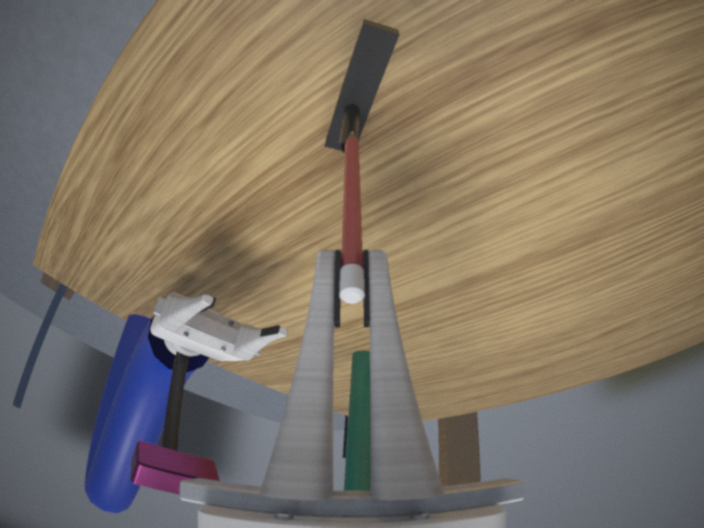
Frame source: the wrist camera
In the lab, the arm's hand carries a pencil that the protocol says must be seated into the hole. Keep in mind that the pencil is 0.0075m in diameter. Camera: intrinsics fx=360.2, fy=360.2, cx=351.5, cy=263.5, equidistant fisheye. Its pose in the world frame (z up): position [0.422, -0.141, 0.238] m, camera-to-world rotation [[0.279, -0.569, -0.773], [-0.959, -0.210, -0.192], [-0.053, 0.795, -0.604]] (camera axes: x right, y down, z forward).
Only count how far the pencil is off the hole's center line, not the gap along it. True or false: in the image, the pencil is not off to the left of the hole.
True
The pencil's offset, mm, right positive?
1.5 mm
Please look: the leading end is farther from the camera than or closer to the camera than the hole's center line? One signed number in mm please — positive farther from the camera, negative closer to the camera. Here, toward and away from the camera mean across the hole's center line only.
-11.6
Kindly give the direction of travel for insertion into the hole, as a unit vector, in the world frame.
[0.00, 0.00, -1.00]
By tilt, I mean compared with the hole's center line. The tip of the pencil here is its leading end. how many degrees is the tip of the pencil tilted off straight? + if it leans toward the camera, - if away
-8°
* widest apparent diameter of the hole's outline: 14 px
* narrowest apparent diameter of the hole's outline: 11 px
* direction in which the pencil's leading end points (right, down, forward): [0.00, -0.71, 0.71]
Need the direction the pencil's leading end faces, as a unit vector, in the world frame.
[-0.14, 0.01, -0.99]
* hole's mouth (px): (347, 147)
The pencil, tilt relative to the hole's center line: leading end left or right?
left
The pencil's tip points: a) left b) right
a
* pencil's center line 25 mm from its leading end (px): (352, 151)
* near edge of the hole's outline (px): (348, 141)
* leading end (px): (352, 132)
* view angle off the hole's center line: 34°
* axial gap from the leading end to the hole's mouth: 1.2 mm
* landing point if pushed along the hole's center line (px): (352, 131)
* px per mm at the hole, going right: 1.7
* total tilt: 8°
